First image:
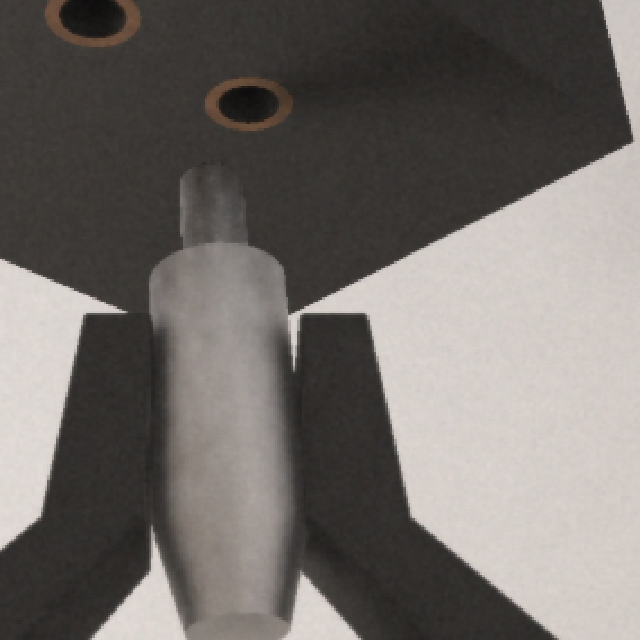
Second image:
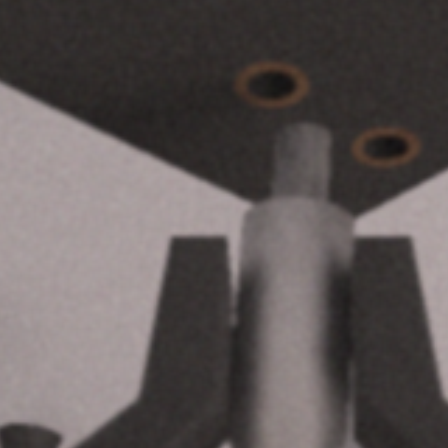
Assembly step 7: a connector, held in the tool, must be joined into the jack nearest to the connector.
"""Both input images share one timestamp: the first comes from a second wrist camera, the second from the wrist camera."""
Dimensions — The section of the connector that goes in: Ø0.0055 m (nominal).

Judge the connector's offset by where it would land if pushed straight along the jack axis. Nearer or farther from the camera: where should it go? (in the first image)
nearer
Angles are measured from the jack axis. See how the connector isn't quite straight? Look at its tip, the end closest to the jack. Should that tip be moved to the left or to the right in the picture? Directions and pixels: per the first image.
Right
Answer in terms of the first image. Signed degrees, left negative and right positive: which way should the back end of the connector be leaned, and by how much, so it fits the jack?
-3°
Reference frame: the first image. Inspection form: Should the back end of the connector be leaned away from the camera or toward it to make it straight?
The back end should be leaned 3° away from the camera.
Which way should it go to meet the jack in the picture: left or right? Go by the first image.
Right
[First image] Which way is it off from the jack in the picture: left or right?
Left
